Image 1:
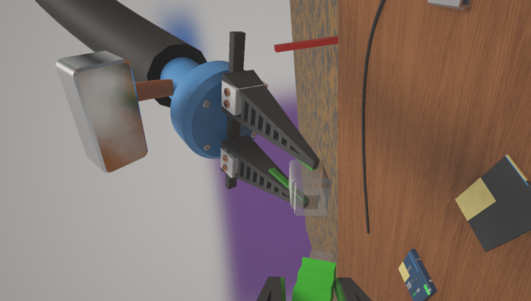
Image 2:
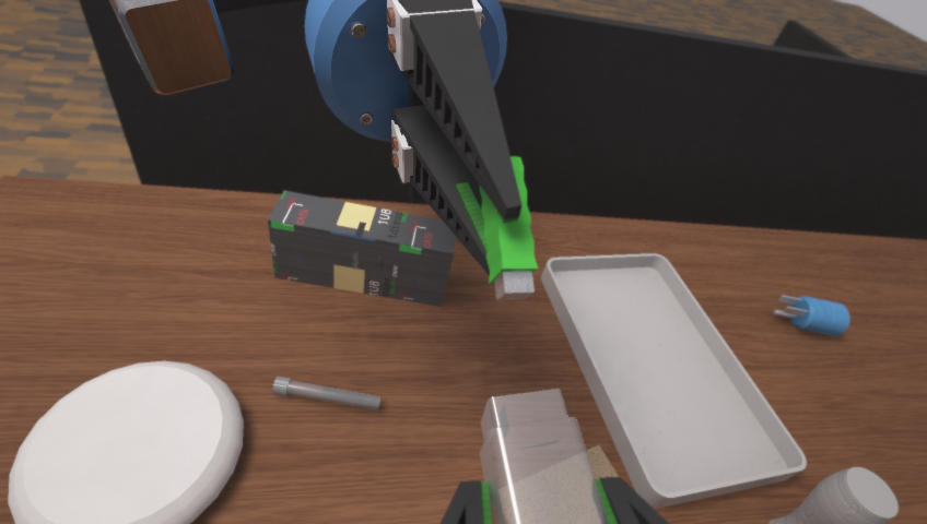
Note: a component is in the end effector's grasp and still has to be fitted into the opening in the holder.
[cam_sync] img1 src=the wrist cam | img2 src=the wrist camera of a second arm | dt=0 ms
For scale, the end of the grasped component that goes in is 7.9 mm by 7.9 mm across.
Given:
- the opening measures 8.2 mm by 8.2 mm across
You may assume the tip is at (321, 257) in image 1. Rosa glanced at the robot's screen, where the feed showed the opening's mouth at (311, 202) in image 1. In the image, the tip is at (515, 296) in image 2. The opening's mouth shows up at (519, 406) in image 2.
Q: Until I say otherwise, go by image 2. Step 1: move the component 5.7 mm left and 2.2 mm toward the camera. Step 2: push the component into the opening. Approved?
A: No. Tilt the component's back end 7° left and 17° away from the camera, pivoting on its tip. Roll it 5° clockwise, as seen from its back end. Then make that move, and slide it straight in.
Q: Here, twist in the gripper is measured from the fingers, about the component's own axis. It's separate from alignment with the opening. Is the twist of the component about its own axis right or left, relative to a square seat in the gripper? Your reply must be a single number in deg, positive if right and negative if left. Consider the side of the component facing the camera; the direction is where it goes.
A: 6
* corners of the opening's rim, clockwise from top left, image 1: (303, 195), (320, 195), (319, 209), (303, 209)
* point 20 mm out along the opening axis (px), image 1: (317, 230)
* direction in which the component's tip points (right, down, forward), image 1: [0.33, -0.44, 0.84]
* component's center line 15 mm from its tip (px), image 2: (508, 243)
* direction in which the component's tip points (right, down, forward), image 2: [0.08, 0.94, -0.32]
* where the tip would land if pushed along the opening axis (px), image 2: (544, 404)
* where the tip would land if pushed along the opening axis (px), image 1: (312, 212)
